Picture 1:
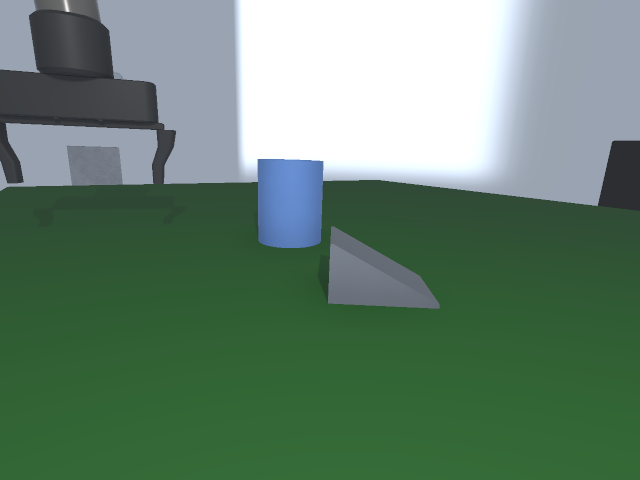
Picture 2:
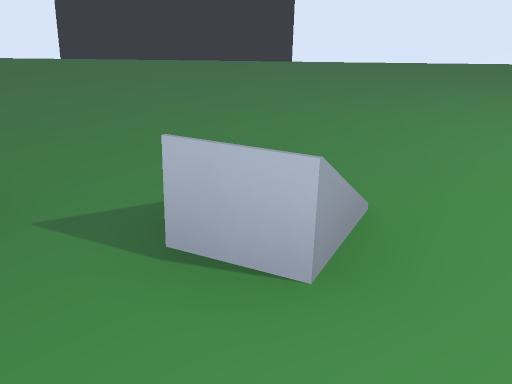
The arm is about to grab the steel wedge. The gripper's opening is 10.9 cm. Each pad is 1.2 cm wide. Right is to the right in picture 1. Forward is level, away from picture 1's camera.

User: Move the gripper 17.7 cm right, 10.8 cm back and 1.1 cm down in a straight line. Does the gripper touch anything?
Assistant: No
